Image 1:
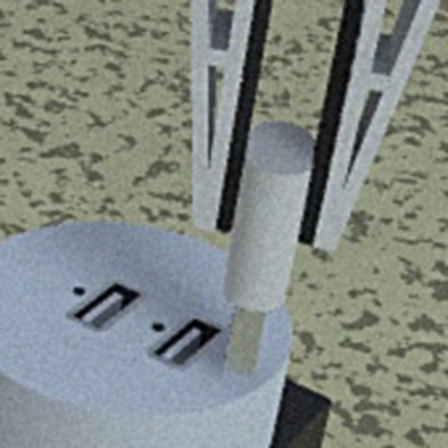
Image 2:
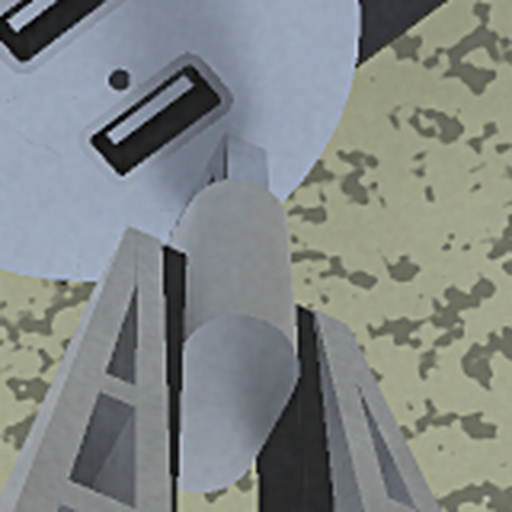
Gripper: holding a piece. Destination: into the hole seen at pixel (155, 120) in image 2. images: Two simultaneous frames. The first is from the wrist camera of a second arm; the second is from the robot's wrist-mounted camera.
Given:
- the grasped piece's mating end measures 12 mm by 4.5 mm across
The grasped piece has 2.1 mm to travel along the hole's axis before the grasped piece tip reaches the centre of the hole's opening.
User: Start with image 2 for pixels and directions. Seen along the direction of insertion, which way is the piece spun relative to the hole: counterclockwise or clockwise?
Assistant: It's spun counterclockwise.

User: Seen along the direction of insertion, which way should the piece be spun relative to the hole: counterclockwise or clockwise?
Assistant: It should be spun clockwise.

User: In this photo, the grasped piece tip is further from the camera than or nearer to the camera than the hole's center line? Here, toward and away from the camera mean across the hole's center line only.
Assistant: Further

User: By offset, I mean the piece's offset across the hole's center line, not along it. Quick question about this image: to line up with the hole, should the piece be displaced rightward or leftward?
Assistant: It should be displaced leftward.

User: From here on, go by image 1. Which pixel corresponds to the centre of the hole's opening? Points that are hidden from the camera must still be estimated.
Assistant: (187, 341)

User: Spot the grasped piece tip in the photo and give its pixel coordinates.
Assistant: (241, 351)

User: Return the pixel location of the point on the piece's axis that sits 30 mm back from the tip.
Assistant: (275, 175)

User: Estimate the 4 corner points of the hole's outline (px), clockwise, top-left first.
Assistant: (151, 353), (194, 317), (222, 330), (180, 366)

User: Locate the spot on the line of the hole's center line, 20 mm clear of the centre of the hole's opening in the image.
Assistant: (206, 229)

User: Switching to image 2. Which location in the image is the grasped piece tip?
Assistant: (218, 192)

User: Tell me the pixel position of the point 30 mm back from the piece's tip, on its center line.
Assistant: (218, 371)

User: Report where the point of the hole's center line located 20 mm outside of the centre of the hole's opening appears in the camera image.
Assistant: (146, 220)

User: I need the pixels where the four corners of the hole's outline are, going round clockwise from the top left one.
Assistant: (87, 139), (190, 62), (223, 101), (121, 177)

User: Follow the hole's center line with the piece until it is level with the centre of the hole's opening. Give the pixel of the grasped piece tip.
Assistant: (218, 182)

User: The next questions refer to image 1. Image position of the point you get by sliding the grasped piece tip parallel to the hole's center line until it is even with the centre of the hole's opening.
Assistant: (239, 362)
